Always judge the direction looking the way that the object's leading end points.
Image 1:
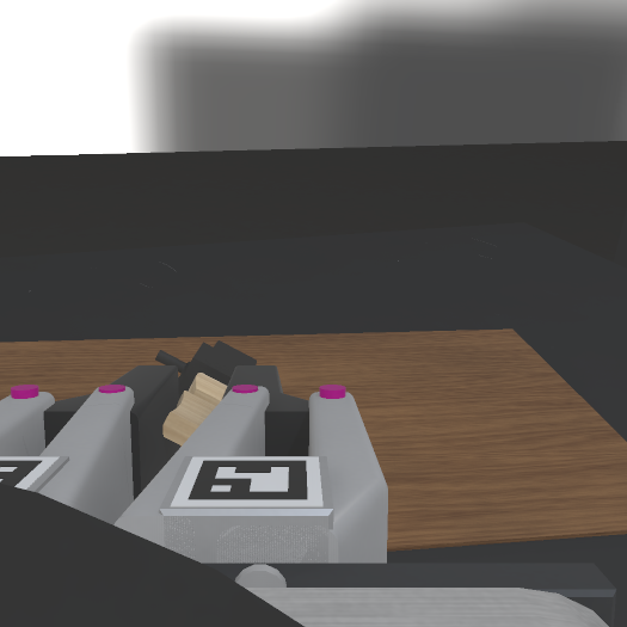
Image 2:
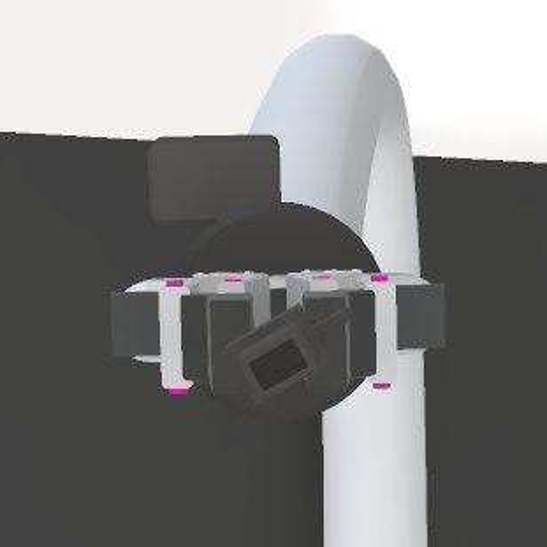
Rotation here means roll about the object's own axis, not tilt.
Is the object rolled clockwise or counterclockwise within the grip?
Clockwise
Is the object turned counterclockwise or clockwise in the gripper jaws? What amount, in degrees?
28 deg clockwise
